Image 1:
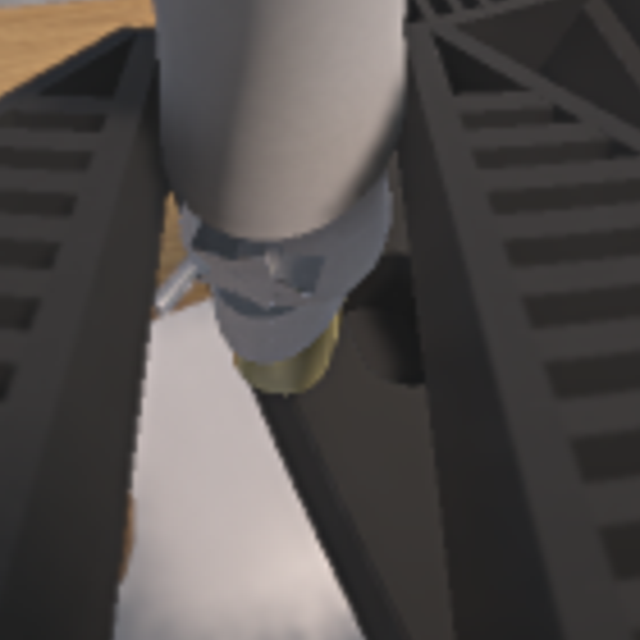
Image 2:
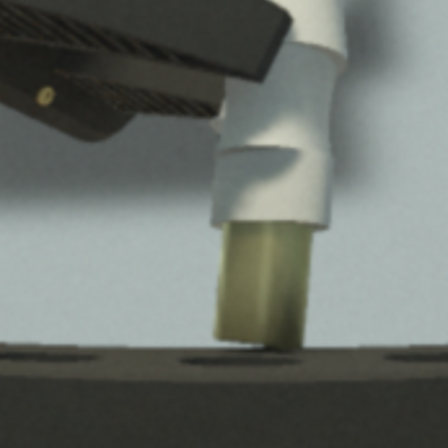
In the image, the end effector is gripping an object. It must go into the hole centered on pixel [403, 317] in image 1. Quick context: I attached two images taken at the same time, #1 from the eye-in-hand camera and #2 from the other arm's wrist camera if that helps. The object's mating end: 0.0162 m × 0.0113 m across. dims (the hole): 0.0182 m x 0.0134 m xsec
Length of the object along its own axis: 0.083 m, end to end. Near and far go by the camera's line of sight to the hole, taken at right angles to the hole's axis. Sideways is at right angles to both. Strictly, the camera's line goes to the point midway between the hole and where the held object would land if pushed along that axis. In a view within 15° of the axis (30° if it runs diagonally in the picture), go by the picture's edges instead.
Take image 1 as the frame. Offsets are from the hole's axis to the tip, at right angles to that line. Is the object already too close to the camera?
Yes
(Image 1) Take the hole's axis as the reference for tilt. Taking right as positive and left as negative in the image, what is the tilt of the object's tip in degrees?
6°
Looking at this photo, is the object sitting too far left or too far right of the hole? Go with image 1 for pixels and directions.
It's sitting too far left.
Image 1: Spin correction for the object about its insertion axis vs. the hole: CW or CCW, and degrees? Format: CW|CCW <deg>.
CCW 39
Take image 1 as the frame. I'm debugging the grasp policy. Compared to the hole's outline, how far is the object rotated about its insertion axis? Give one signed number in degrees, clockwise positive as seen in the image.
39°
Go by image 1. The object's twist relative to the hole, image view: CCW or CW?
CW
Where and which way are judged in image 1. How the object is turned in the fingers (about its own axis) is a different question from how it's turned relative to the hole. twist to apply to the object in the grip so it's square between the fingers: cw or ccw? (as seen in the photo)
ccw
